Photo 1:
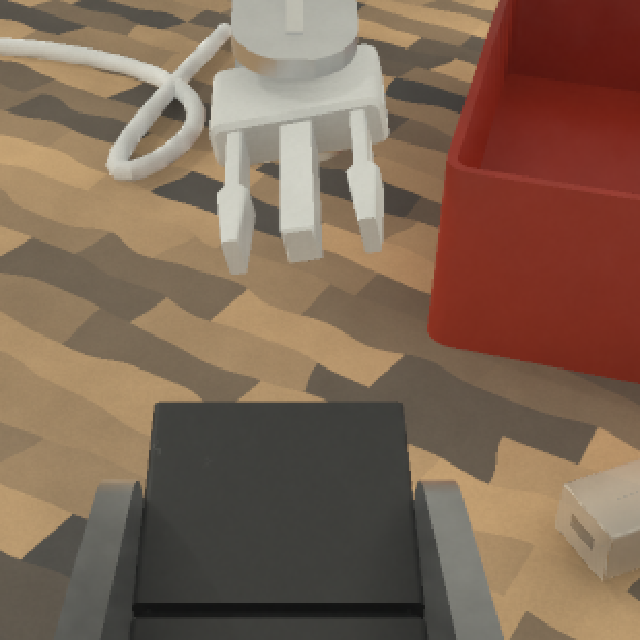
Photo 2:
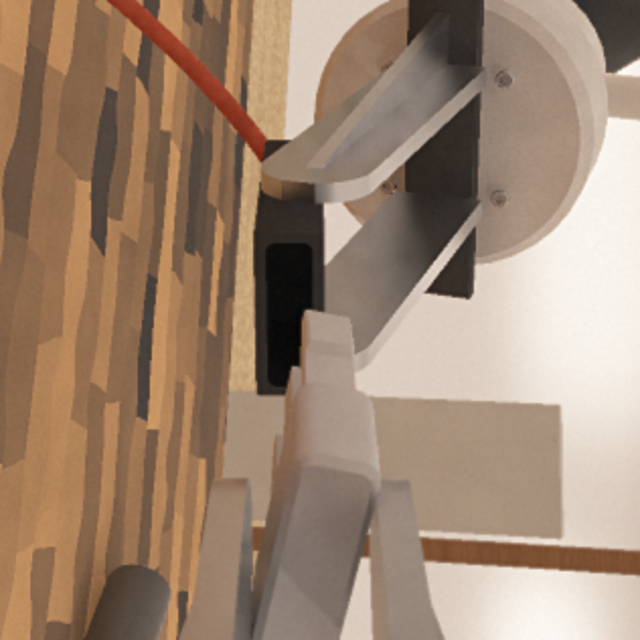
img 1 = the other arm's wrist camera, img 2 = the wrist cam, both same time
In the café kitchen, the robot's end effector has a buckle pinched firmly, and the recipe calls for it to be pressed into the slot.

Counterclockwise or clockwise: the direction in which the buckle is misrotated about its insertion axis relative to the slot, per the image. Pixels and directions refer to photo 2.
clockwise

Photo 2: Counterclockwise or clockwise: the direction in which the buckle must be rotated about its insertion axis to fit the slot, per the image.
counterclockwise

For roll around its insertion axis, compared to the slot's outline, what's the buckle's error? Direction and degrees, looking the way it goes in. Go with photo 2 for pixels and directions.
Clockwise 12°

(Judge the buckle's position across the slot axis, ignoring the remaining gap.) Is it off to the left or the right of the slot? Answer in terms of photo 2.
right

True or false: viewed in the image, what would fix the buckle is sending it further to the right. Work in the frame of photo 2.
False

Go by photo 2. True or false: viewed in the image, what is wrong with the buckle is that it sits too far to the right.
True

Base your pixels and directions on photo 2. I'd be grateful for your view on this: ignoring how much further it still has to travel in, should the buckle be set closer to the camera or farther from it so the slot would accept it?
farther

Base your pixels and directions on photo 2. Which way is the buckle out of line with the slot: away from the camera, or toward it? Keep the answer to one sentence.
It is out of line toward the camera.

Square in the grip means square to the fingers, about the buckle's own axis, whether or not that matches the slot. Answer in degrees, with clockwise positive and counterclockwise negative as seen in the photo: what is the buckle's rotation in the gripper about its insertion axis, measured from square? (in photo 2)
+12°

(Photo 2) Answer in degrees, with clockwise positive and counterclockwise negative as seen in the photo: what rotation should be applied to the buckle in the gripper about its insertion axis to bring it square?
-12°
